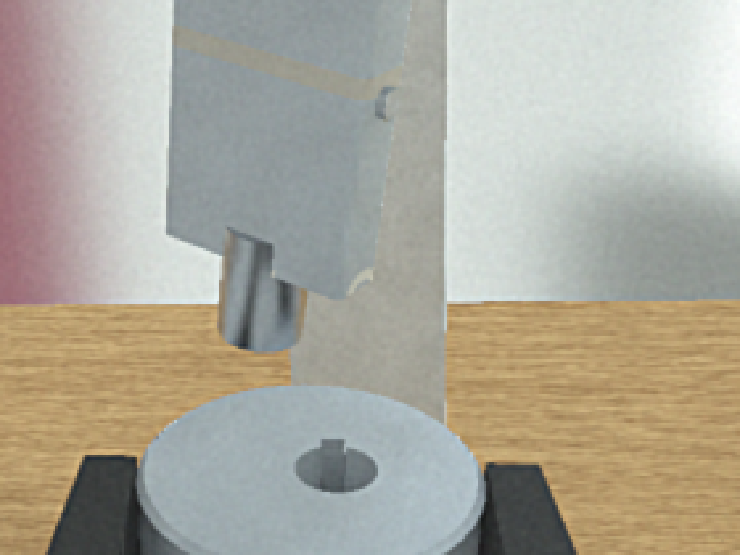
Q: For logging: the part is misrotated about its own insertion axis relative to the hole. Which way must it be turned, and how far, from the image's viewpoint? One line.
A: counterclockwise 36 degrees
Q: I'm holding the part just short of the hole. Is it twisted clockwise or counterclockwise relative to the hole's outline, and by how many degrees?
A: Clockwise, 36 degrees.
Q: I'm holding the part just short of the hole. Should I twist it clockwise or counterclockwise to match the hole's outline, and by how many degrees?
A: Counterclockwise, 36 degrees.
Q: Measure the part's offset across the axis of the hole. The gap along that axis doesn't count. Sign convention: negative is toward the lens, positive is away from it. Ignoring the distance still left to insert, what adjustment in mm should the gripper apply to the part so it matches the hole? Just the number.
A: 1.7
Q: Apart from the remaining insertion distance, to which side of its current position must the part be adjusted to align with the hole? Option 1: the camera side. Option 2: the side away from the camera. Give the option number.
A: 2
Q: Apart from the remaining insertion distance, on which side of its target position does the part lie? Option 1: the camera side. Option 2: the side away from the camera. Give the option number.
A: 1
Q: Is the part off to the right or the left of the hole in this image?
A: The left
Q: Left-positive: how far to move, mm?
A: -7.8 mm
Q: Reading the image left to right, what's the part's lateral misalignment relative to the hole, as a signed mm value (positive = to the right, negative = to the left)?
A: -7.8 mm
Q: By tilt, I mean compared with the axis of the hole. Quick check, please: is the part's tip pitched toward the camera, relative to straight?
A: No
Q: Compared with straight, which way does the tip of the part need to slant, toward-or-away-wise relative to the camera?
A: Toward the camera
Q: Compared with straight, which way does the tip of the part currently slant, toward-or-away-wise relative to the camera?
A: Away from the camera
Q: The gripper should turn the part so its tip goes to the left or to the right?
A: So the tip goes to the right.
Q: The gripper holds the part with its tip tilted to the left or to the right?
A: The tip is tilted to the left.
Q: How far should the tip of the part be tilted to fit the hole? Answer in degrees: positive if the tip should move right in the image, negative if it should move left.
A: +4°
